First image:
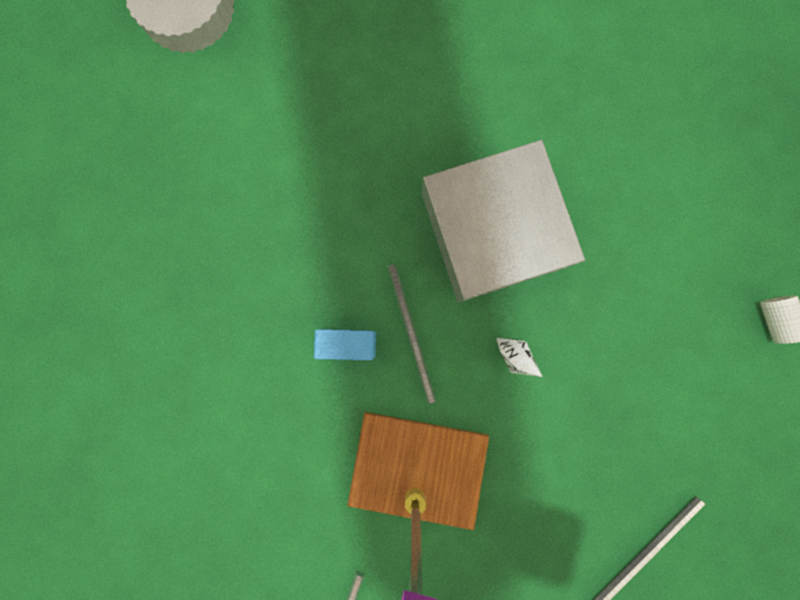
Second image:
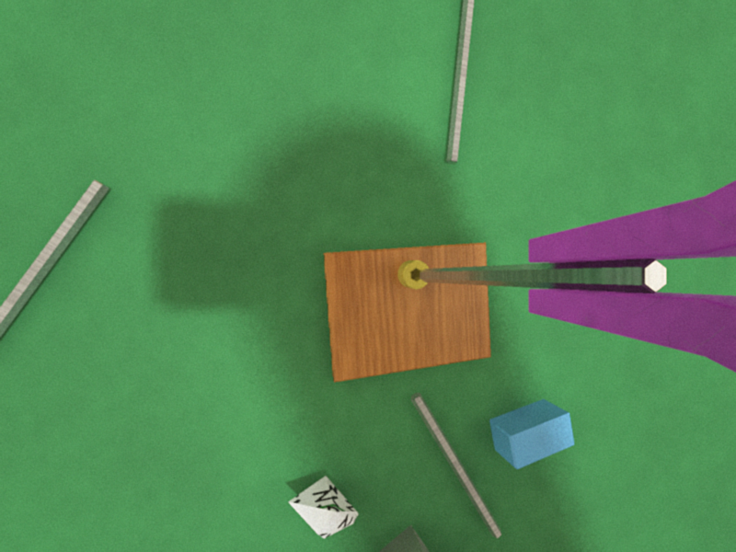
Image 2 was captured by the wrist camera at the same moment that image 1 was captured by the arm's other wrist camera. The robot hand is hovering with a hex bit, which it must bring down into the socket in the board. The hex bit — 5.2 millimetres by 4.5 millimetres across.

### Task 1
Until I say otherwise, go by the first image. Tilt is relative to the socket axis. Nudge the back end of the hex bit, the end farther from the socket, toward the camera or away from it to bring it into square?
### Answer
Toward the camera
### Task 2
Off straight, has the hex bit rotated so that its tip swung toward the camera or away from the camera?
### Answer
Toward the camera
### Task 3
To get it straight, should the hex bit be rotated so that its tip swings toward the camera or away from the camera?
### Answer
Away from the camera
